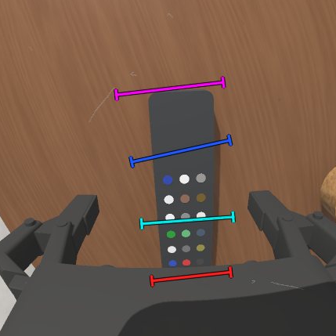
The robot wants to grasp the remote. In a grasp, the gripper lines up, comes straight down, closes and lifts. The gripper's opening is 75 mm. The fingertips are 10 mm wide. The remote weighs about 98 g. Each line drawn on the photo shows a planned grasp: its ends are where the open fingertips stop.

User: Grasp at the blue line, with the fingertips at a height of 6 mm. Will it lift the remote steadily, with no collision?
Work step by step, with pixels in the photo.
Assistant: Open fingertips: (131, 162) and (229, 140)
Way in: clear.
The fingers overlap it by 11 mm from their tips.
Width at the pads: 45 mm
Once gripped, the pads press on it about 10° from head-on.
Weight: about 98 g
Center of mass: (184, 198), 38 mm horizontally from the middle of where it's gripped
The pads can hold that.
Answer: Yes
